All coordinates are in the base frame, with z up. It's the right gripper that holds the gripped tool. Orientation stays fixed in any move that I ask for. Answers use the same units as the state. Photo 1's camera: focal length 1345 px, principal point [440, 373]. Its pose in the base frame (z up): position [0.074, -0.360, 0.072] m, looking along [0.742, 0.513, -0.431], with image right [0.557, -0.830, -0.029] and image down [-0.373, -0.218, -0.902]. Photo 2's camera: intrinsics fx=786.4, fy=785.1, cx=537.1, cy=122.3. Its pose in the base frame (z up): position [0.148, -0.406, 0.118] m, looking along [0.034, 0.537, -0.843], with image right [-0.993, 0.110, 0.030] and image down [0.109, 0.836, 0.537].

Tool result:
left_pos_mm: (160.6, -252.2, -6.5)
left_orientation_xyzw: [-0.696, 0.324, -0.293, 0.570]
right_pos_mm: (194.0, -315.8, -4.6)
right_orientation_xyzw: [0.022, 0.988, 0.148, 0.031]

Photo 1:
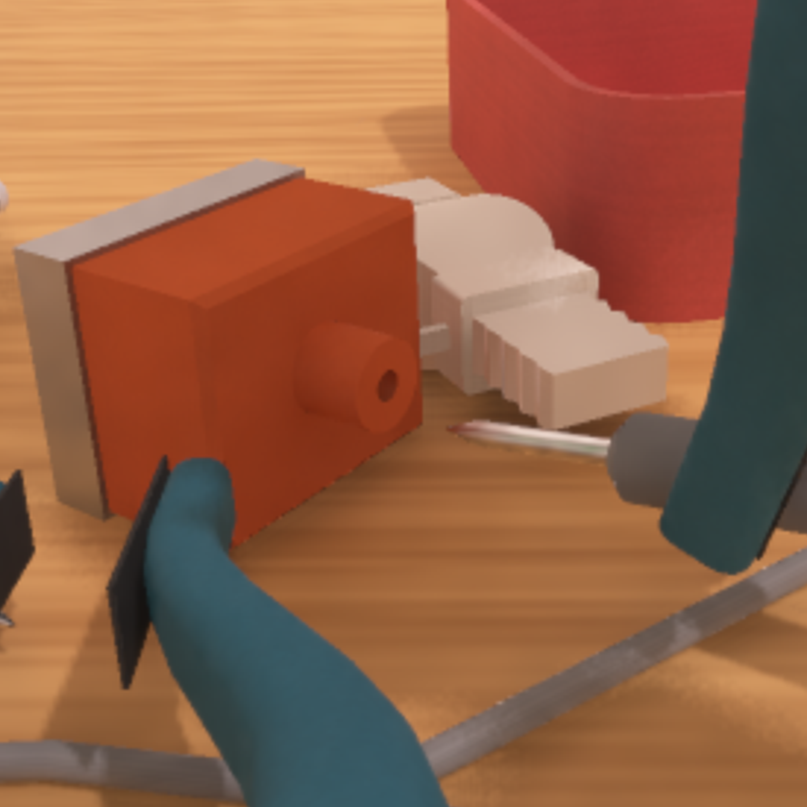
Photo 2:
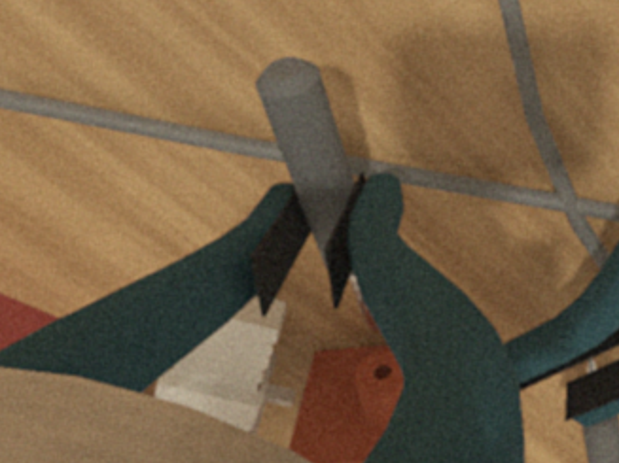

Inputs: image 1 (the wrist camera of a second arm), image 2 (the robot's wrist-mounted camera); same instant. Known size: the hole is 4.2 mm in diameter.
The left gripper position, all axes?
(160.6, -252.2, -6.5)
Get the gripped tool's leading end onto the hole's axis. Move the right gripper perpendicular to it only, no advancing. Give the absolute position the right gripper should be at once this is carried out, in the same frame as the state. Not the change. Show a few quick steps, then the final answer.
Now at (194.0, -315.8, -4.6)
Move by (-0.1, 0.0, 3.5)
x: 194.0 - 0.1 = 193.9
y: -315.8 + 0.0 = -315.8
z: -4.6 + 3.5 = -1.1
=> (193.9, -315.8, -1.1)
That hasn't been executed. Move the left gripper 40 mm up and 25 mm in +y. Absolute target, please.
(160.6, -227.2, 33.5)
